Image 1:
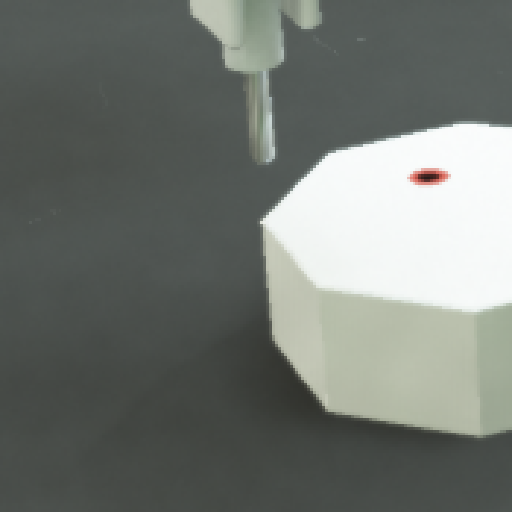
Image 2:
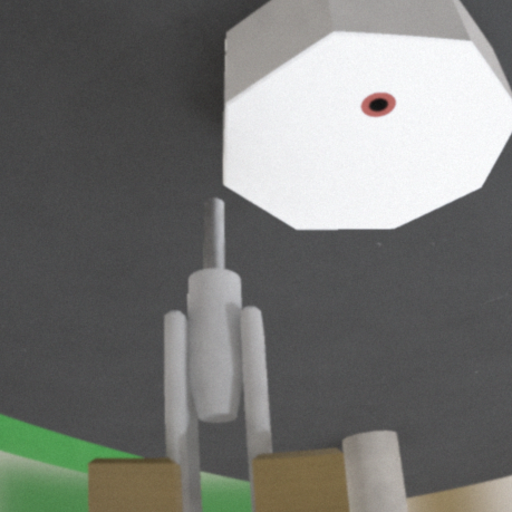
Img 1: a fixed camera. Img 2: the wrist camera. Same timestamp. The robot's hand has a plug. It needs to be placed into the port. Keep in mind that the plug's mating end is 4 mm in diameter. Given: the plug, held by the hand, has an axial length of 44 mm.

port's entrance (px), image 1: (428, 177)
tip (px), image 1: (263, 159)
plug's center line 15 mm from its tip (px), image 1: (255, 76)
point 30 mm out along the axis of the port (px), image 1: (419, 20)
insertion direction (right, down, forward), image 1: [0.05, 0.90, 0.44]
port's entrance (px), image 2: (378, 104)
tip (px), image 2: (214, 201)
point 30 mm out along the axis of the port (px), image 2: (405, 223)
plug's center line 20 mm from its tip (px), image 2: (214, 290)
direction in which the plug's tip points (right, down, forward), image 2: [-0.09, -0.82, 0.57]
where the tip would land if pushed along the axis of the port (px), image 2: (214, 140)
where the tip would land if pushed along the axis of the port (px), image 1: (271, 247)
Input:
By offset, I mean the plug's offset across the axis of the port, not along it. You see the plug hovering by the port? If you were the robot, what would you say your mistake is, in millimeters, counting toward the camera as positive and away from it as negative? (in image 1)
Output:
+23 mm
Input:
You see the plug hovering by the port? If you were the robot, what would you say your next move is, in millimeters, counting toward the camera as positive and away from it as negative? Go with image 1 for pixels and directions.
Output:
-23 mm
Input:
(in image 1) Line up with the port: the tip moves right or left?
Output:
right
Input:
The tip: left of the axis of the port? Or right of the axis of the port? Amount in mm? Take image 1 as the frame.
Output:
28 mm left
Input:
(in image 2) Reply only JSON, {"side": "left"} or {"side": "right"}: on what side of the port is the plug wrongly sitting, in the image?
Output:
{"side": "left"}
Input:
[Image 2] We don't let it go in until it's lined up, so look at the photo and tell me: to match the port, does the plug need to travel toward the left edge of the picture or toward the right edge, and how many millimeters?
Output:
Toward the right edge, 36 mm
